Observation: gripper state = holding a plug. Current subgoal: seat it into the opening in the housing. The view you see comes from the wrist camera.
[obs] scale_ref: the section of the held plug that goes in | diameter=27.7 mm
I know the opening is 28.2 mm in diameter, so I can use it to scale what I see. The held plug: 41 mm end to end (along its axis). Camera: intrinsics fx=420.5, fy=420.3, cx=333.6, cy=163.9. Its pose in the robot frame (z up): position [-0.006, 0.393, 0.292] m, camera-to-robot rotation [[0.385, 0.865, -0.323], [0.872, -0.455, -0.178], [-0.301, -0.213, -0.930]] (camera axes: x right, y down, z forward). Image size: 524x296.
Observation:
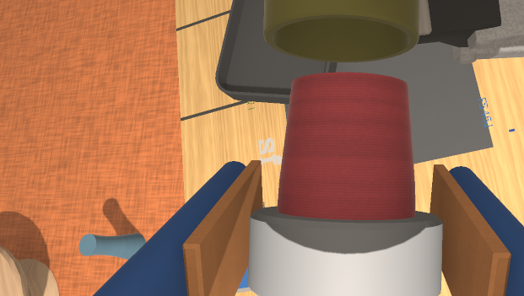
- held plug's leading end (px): (349, 86)
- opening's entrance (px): (341, 42)
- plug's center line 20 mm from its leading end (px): (346, 182)
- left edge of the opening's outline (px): (273, 41)
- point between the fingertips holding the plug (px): (346, 198)
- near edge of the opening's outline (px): (340, 17)
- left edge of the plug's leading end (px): (292, 84)
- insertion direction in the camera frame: [0.02, -1.00, 0.02]
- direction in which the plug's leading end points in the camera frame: [0.03, -1.00, 0.02]
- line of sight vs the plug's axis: 78 degrees
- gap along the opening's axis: 9.0 mm
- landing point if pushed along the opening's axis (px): (350, 42)
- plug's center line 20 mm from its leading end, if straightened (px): (347, 182)
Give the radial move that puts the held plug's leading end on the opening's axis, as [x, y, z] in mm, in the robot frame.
[-0.9, -1.8, 0.3]
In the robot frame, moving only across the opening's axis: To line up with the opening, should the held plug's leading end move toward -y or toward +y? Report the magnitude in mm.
1.8 mm -y
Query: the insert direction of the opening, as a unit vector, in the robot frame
[-0.86, 0.47, 0.19]
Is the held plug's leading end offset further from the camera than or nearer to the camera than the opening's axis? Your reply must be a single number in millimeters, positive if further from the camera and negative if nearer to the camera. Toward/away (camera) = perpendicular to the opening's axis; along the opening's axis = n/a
-0.3
